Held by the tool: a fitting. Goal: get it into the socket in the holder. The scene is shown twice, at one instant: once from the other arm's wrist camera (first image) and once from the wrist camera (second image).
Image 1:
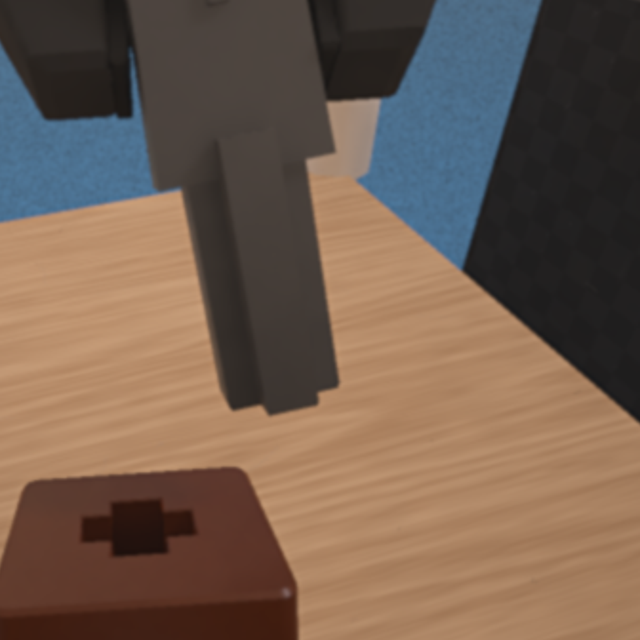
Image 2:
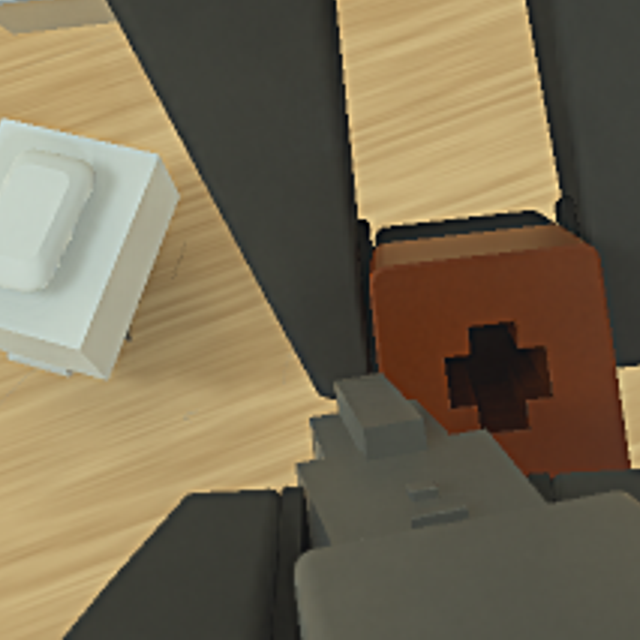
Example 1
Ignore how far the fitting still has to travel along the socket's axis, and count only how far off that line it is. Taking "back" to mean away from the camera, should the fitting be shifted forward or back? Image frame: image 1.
forward
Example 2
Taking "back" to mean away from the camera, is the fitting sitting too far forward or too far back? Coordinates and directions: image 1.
too far back
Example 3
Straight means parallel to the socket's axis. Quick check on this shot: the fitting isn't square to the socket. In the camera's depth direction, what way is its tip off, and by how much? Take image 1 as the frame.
Away from the camera, 4°
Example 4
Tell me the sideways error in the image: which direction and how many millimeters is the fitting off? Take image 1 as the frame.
Right, 13.1 mm
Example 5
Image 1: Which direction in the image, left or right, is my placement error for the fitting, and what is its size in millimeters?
Right, 13.1 mm
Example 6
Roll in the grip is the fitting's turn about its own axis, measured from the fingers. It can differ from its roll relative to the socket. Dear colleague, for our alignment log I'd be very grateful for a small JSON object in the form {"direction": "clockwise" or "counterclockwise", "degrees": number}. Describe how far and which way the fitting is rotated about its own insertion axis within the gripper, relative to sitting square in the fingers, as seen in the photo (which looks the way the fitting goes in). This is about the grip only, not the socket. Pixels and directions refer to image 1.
{"direction": "counterclockwise", "degrees": 5}
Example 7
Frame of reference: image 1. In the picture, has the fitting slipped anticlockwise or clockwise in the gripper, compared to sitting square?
anticlockwise
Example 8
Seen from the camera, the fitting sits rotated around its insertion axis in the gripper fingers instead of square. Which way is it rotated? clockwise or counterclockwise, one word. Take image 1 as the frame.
counterclockwise
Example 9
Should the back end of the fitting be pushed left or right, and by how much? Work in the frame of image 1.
Right, 8°
